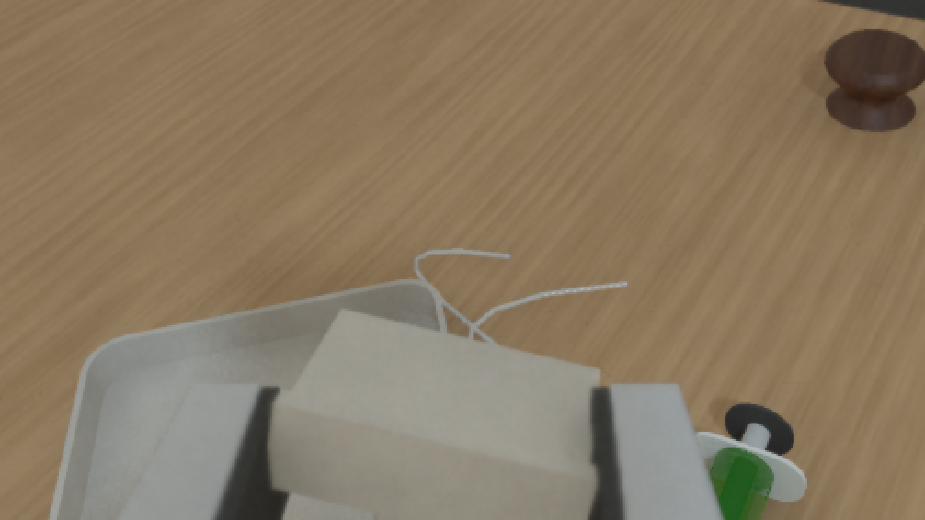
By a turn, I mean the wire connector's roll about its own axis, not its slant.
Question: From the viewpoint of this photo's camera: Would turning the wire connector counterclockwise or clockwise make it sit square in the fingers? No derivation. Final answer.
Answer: Counterclockwise

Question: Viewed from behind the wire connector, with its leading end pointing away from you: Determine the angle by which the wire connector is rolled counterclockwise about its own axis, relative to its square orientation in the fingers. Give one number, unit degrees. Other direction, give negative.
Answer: -11

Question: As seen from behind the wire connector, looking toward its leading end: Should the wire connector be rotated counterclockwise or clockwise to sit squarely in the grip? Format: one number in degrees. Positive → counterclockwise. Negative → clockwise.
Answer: 11
